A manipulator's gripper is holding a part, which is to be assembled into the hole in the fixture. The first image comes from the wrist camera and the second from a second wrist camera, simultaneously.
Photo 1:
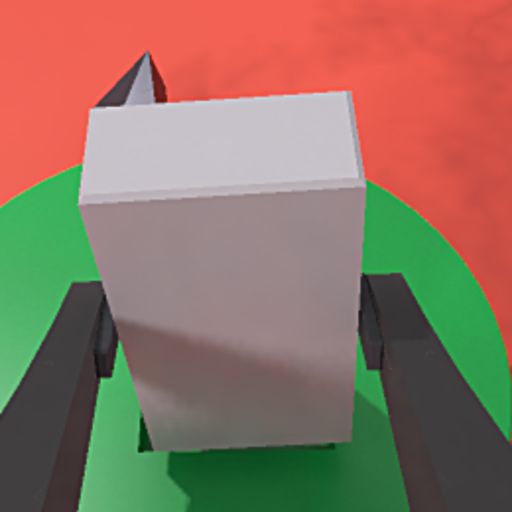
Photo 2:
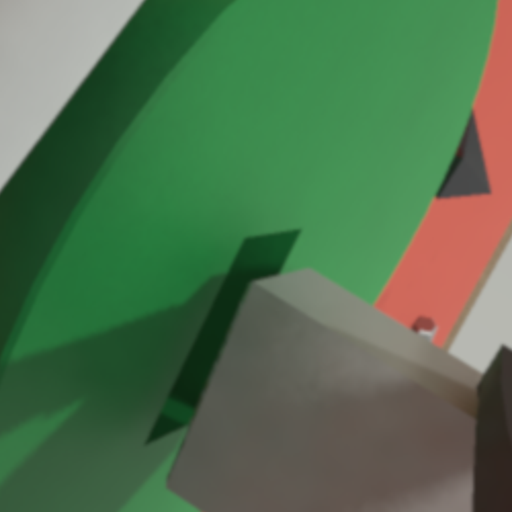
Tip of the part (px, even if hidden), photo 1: (251, 405)
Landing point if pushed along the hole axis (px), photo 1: (251, 419)
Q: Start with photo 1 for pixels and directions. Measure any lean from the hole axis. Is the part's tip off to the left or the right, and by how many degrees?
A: The right, 3°
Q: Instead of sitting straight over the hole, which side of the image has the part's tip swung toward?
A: Right
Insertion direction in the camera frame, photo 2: [-0.82, -0.56, 0.12]
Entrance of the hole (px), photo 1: (236, 405)
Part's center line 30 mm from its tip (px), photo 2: (425, 496)
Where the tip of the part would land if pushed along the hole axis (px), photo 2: (206, 354)
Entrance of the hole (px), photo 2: (223, 336)
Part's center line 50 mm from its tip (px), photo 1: (226, 200)
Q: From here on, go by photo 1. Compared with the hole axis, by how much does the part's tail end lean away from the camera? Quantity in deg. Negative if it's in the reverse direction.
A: -1
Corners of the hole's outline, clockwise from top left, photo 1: (144, 365), (327, 362), (335, 449), (137, 452)
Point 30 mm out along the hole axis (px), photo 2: (407, 464)
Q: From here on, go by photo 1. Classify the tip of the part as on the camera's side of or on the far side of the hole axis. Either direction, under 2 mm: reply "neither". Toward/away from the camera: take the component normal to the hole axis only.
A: Camera's side
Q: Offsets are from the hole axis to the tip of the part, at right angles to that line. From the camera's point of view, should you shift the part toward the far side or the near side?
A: The far side
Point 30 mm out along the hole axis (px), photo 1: (232, 298)
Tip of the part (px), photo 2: (233, 374)
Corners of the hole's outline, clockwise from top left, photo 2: (244, 237), (302, 228), (207, 416), (143, 446)
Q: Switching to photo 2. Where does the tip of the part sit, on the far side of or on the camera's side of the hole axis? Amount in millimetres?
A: Camera's side, 1.3 mm
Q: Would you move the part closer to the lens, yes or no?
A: No
